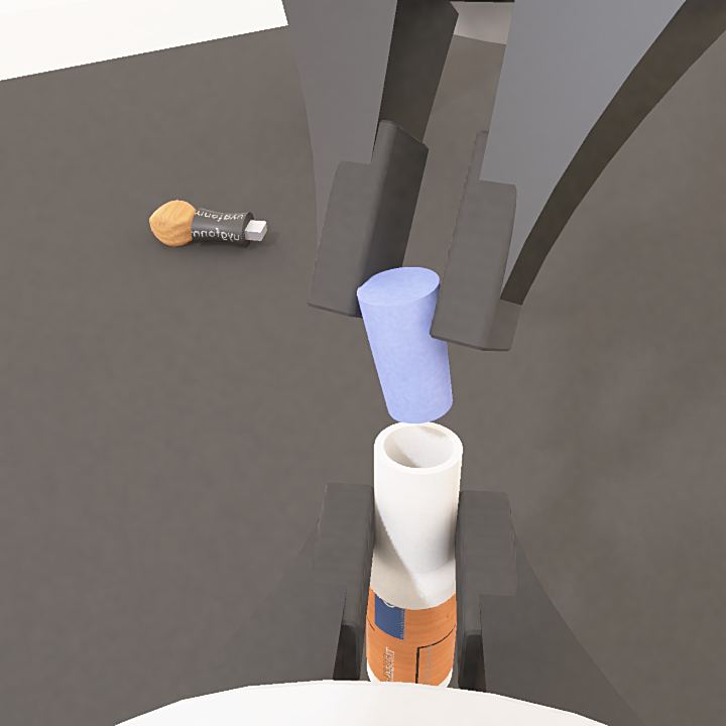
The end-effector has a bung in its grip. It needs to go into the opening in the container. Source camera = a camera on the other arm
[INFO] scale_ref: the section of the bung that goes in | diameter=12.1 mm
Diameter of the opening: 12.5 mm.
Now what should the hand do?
Swing the bung's rear end 11 degrees right and 3 degrees away from the camera, pivoting on its tip. Then slide it straight in.
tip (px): x=420, y=403
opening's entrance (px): x=418, y=446
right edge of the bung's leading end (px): x=452, y=400
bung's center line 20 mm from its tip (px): x=400, y=300
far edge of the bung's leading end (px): x=420, y=385
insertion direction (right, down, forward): [0.01, 0.86, 0.50]
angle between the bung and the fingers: 34 degrees
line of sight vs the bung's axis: 54 degrees
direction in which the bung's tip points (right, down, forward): [0.19, 0.83, 0.52]
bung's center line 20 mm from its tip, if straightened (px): x=424, y=296
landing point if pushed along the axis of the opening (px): x=418, y=446
